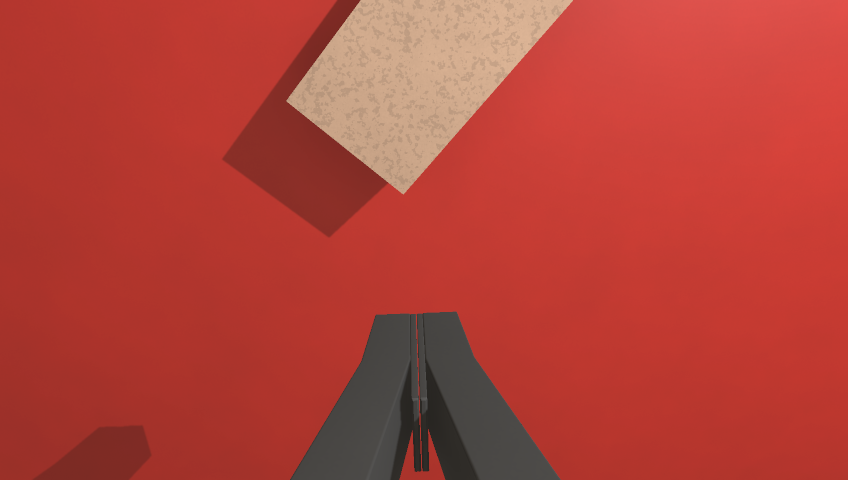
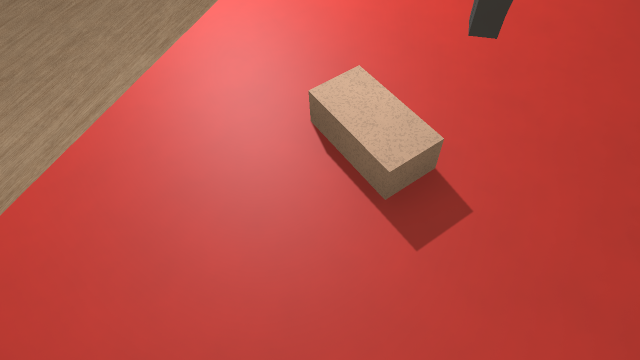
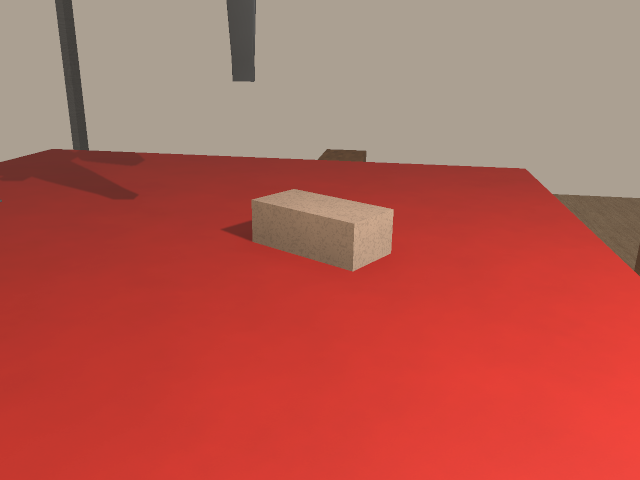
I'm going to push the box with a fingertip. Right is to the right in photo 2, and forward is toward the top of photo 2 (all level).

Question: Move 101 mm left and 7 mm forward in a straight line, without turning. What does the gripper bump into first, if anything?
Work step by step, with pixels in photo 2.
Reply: Path of the gripper's tip: (482, 28) to (329, 26)
Height above the table: 150 mm to 150 mm
Nothing is in the way.
Answer: Nothing
